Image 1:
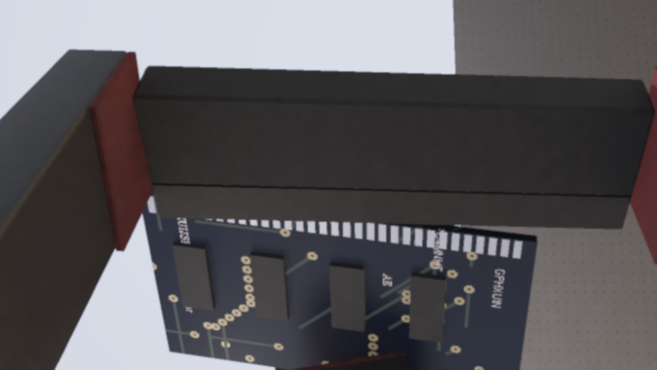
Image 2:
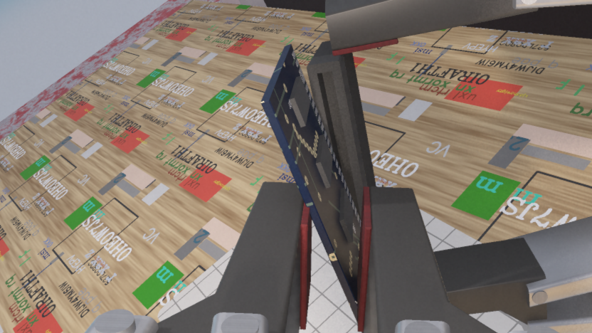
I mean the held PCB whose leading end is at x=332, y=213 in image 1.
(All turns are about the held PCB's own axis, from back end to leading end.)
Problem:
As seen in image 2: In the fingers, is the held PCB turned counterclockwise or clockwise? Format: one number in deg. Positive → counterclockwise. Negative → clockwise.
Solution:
22.1

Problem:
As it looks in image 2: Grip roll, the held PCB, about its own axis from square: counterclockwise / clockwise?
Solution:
Counterclockwise

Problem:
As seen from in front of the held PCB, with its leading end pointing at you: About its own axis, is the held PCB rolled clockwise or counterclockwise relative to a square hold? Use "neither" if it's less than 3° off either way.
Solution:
Clockwise

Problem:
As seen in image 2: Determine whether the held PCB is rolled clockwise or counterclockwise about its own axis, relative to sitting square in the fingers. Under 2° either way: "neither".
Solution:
Counterclockwise
